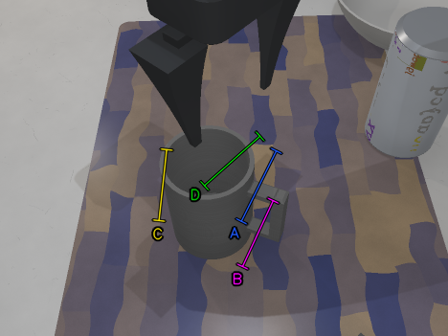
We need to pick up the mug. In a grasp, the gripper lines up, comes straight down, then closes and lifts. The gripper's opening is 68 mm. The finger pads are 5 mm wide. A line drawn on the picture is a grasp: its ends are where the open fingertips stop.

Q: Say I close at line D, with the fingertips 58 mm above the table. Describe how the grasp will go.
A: It's held firmly, and lifts cleanly.
